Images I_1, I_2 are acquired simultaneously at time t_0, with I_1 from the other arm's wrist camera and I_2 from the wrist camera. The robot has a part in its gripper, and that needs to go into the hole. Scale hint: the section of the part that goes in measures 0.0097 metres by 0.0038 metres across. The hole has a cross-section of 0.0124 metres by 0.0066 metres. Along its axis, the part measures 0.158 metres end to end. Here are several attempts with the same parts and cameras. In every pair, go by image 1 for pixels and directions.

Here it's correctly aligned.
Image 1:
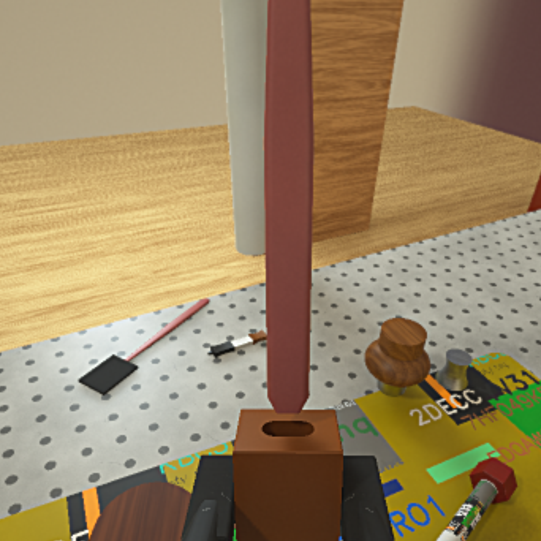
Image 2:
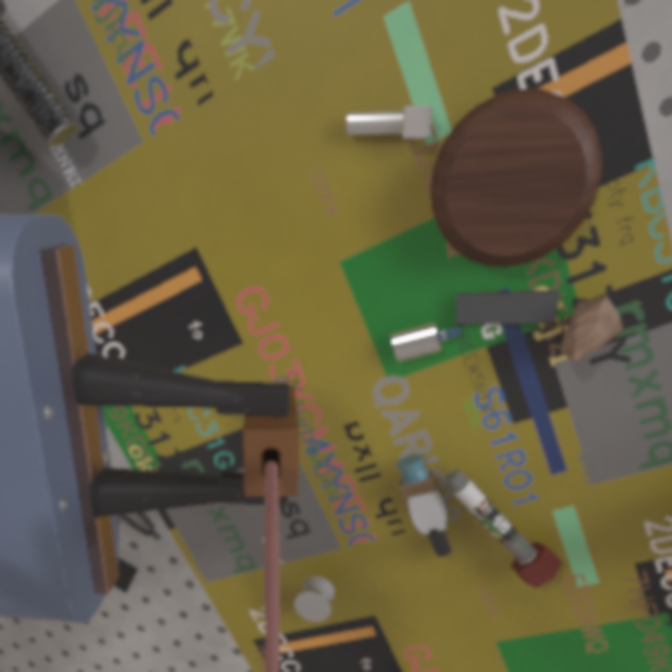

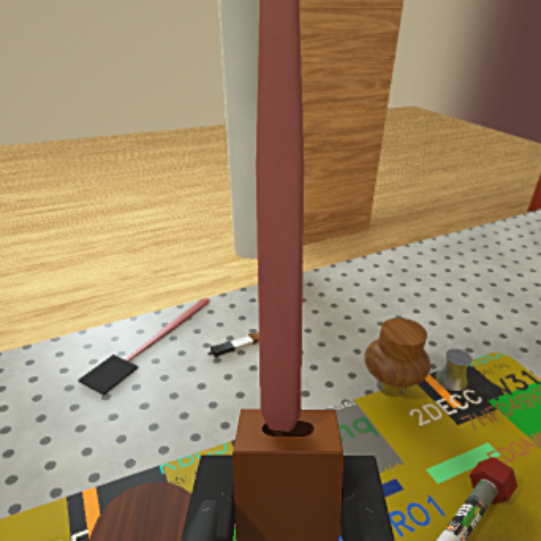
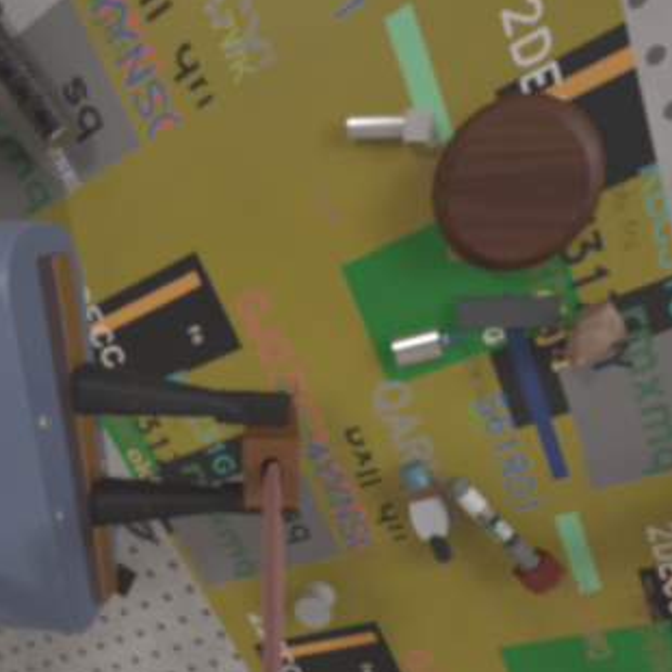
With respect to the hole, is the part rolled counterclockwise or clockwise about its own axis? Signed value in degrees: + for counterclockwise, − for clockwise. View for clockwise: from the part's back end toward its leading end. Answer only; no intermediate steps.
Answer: -13
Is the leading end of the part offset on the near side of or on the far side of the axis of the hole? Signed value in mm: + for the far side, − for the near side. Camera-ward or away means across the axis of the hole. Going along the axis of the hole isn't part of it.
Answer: 0.0
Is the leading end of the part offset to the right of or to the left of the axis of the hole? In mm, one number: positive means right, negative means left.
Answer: -1.7
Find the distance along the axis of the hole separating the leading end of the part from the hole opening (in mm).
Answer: 0.2

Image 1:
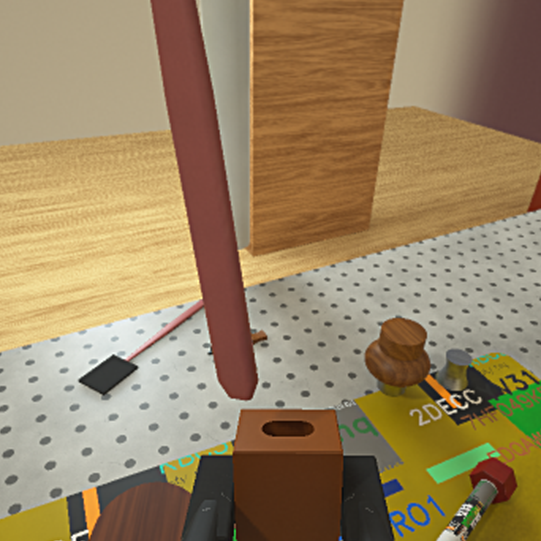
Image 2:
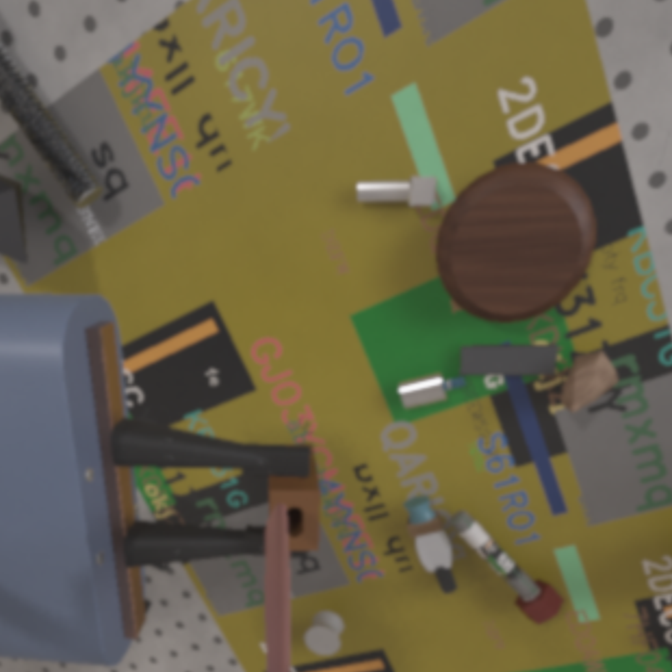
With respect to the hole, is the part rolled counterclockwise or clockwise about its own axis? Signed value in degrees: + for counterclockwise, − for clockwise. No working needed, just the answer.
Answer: -28
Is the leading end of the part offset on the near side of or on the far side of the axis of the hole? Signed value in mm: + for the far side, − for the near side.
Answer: -6.1
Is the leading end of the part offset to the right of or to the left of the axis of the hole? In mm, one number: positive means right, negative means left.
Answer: -10.5
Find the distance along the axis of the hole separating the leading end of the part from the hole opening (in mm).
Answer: 12.0

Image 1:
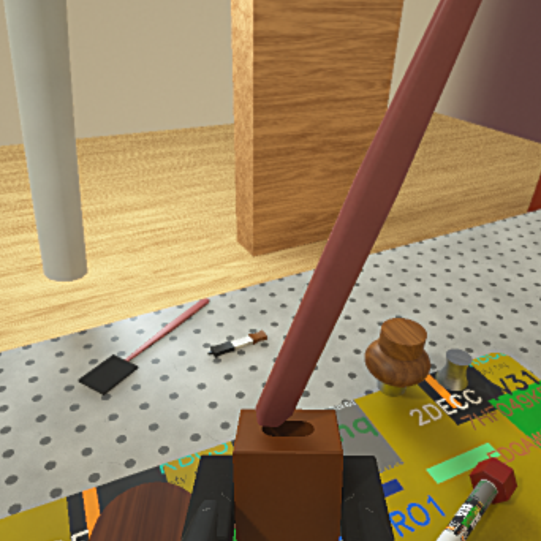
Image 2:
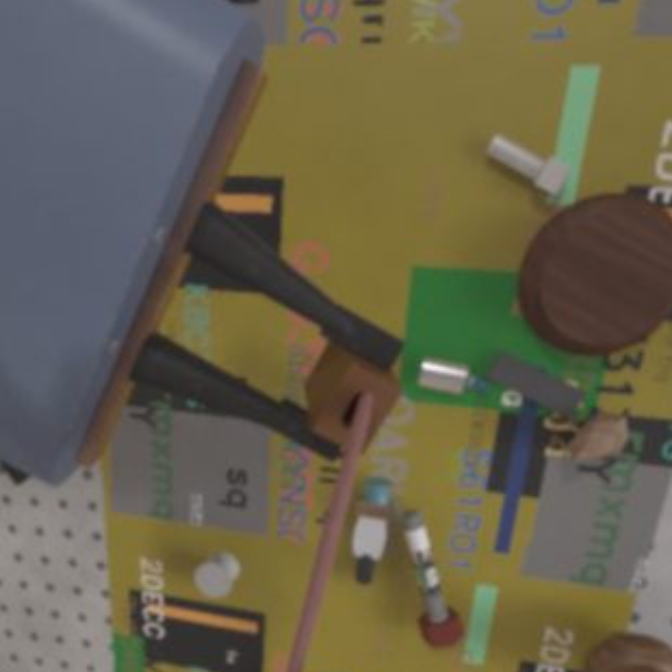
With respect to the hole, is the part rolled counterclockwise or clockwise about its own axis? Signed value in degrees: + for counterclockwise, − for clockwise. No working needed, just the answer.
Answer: 24
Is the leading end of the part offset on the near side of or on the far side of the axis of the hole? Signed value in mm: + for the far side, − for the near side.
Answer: 0.6
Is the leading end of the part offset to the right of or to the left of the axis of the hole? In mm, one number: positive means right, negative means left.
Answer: -4.6
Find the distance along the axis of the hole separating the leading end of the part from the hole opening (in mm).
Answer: 1.1

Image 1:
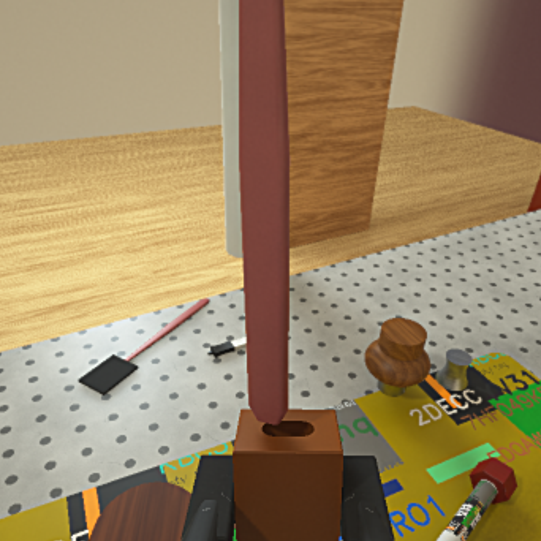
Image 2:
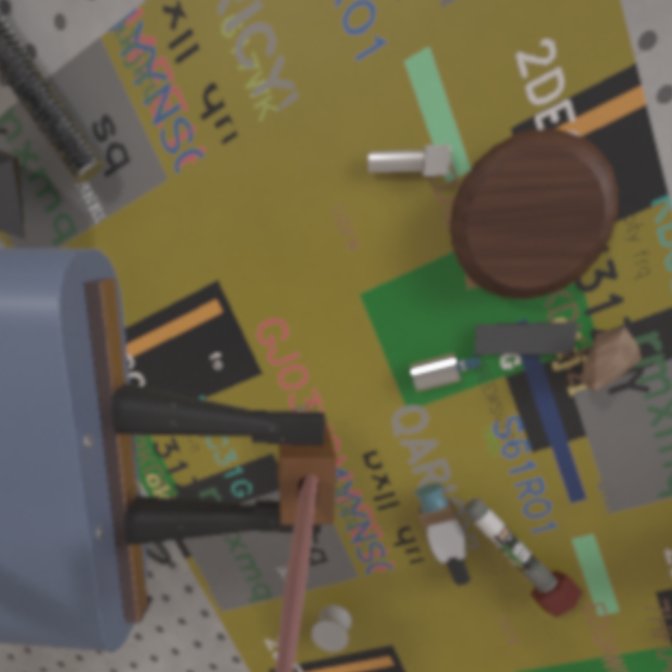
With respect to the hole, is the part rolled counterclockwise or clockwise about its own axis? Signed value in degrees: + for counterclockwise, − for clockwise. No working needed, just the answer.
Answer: -19
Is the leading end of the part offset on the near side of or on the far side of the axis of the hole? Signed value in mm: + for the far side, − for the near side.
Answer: 0.1
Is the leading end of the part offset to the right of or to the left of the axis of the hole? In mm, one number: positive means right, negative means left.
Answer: -4.6
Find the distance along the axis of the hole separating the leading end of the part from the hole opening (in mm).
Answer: 2.2
